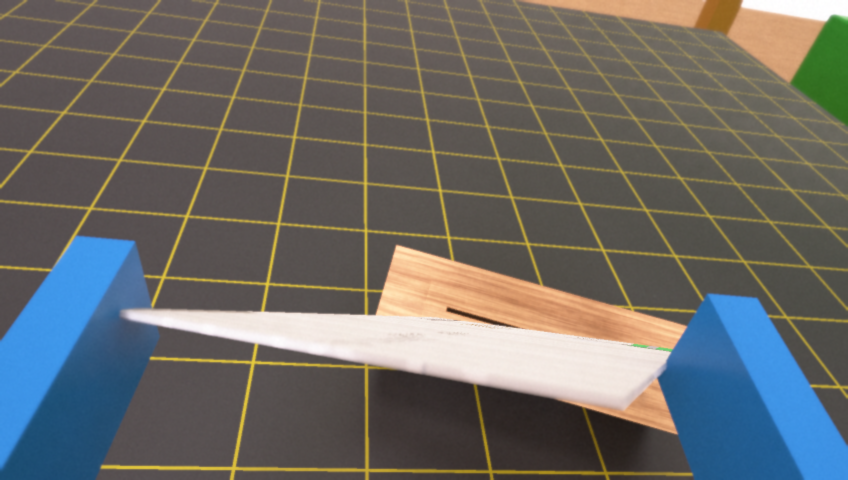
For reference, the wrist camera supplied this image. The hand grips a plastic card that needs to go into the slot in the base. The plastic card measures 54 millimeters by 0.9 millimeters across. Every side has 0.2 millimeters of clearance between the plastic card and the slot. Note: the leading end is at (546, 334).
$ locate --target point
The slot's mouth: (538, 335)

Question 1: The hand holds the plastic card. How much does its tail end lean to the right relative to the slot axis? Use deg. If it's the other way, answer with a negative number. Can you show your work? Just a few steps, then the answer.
Leading end at (546, 334)
50 mm back along its center line: (459, 338)
If it were straight, that would be at (612, 335)
The difference has a component of 148.2 px to the left
At about 7.24 px/mm, that's 148.2 / 7.24 = 20.5 mm
Its tail end leans asin(20.5 / 50) = 24° that way, so its leading end points to the right
Final answer: -24

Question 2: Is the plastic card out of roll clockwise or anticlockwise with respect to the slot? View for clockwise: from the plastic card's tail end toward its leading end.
anticlockwise
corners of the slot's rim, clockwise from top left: (450, 307), (630, 359), (628, 363), (449, 312)
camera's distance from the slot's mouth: 17.1 cm
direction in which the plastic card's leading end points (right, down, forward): [0.44, 0.13, 0.89]
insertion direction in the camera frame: [0.03, 0.16, 0.99]

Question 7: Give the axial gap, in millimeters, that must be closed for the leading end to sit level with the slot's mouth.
Unclear from nearly end-on: about 31 to 49 mm. A look from the side would help.
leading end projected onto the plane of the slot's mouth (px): (522, 333)
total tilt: 24°
